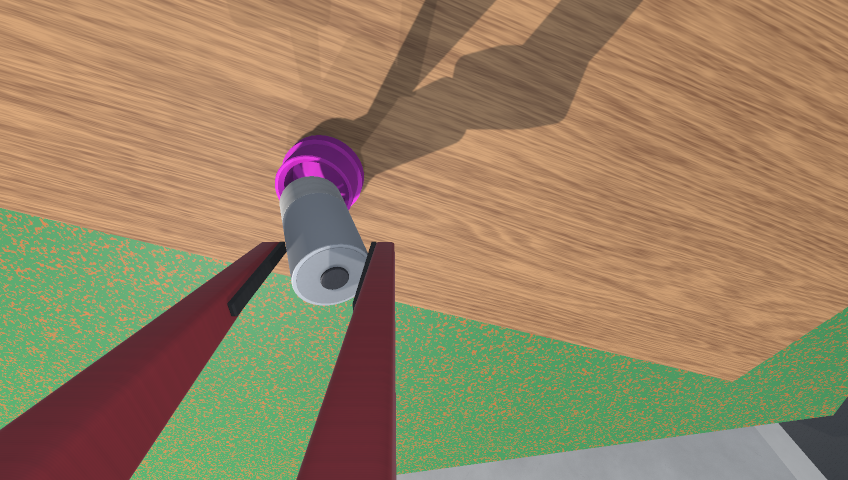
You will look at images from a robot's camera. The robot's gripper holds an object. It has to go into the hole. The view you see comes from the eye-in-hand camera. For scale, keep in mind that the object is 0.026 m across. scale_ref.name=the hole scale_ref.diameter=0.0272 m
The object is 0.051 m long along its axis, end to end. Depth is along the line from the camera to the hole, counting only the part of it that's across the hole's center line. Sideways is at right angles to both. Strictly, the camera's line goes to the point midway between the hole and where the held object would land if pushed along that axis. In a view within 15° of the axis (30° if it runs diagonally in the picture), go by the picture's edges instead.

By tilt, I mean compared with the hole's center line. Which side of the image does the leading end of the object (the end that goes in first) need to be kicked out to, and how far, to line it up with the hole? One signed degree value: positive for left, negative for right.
-20.4°

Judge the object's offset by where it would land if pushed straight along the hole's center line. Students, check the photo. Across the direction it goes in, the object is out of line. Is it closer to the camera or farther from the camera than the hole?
Farther

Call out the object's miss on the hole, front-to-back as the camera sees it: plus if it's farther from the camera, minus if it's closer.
+2.1 mm
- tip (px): [311, 203]
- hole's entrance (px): [313, 192]
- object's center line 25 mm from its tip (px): [321, 234]
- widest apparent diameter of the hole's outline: 65 px
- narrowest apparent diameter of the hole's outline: 52 px
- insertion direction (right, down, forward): [0.00, -0.57, 0.82]
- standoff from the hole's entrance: 5.1 mm
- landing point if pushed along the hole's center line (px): [315, 197]
